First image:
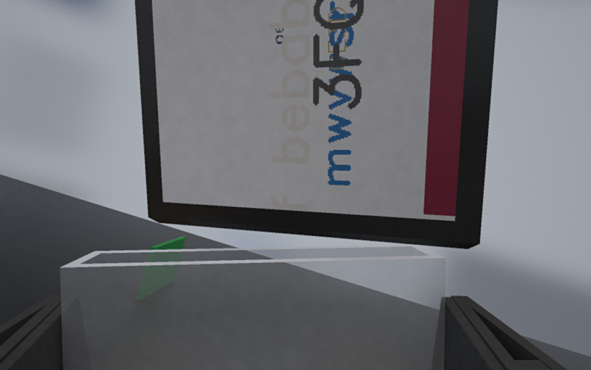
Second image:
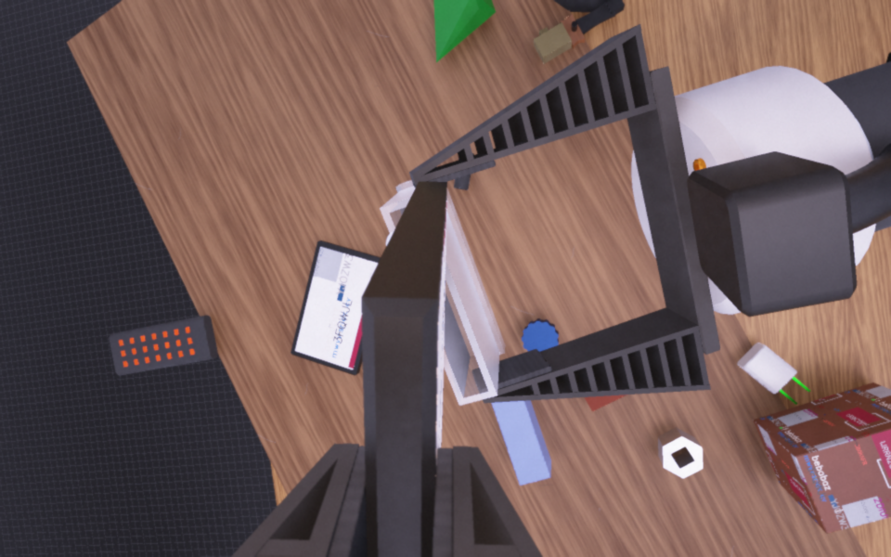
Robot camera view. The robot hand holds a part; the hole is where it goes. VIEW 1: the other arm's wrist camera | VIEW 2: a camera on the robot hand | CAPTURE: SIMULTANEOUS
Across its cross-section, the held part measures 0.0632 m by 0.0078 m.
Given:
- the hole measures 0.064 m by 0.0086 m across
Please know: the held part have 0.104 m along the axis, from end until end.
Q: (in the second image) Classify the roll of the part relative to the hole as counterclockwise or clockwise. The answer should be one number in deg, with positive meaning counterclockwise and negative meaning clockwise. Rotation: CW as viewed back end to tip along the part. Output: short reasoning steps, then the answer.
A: Across its tip, its midline runs from [423, 289] to [440, 289]
Matched to the hole, that would run from [424, 292] to [439, 286]
So it's rolled about 21° clockwise
Answer: -21

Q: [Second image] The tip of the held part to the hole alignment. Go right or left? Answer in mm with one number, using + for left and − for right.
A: -4.4

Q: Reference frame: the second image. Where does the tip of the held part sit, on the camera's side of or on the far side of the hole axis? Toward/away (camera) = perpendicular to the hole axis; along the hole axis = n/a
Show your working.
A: The second image: tip at [431, 289], hole at [441, 306]
The first image: tip at [297, 231], hole at [261, 254]
Let g be the gap along the axis, d the offset away from the second image's camera, and s the offset to the right in the second image
s ≈ -4.4 mm
In the second image it looks -3.7 mm out along the axis: 0.38 g + 0.92 d + 0.03 s = -3.7
In the first image it looks 4.3 mm out along the axis: 0.98 g + 0.15 d - 0.17 s = 4.3
Solving: g = 4.5 mm, d = -5.7 mm
Answer: camera's side

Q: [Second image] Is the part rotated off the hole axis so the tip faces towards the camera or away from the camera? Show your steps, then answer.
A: Tip at [431, 289]
50 mm back along its center line: [423, 361]
If it were straight, that would be at [398, 368]
The difference has a component of 14.2 px towards the camera
At about 4.25 px/mm, that's 14.2 / 4.25 = 3.3 mm
Its back end leans asin(3.3 / 50) = 4° that way, so its tip points away from the camera
Answer: away

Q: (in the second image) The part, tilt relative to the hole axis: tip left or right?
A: left

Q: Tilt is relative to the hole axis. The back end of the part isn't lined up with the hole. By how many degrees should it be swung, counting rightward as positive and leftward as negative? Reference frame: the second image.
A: -5°
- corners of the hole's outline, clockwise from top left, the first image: [79, 264], [100, 253], [411, 246], [429, 255]
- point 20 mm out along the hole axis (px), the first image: [260, 151]
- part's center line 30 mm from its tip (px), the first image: [297, 72]
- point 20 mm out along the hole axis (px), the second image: [432, 332]
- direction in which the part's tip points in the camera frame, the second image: [0.01, -0.28, 0.96]
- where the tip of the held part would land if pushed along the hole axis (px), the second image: [433, 284]
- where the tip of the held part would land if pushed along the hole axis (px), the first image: [298, 253]

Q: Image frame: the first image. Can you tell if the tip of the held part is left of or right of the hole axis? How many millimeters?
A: right, 7.2 mm

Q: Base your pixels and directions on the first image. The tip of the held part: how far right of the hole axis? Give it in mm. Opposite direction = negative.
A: 7.2
